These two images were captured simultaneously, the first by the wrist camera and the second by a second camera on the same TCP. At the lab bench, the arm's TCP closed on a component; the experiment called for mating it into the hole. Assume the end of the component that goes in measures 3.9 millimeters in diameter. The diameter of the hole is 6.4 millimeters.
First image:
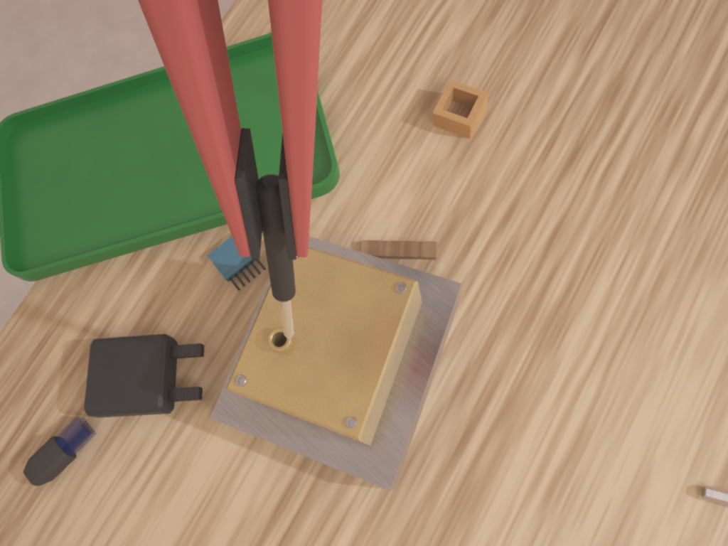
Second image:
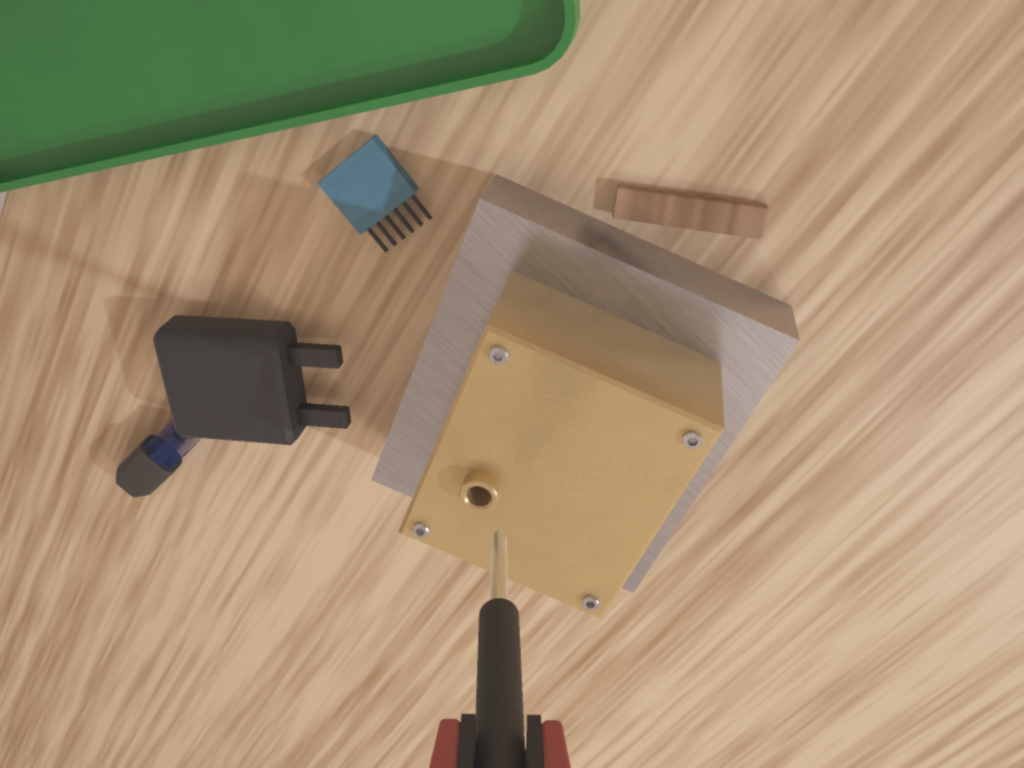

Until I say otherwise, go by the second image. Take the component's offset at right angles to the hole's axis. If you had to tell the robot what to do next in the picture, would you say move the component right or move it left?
I'd say move it left.

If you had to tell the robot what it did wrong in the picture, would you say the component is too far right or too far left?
I'd say it's too far right.

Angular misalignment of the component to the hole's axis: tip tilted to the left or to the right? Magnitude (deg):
7° left

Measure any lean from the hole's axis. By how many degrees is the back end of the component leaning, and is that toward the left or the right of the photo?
7°, toward the right.

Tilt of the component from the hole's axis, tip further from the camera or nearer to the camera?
further

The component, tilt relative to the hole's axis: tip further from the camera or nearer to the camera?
further
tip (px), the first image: [289, 339]
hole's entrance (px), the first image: [278, 339]
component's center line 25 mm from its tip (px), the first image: [286, 310]
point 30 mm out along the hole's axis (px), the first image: [257, 321]
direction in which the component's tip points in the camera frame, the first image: [-0.05, 0.51, 0.86]
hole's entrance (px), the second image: [478, 497]
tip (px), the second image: [498, 529]
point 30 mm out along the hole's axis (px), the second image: [450, 576]
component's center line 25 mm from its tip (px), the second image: [498, 580]
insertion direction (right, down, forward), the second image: [0.18, -0.49, 0.85]
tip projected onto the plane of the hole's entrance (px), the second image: [504, 508]
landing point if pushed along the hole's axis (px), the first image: [294, 343]

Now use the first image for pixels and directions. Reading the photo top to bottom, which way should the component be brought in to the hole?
Toward the top
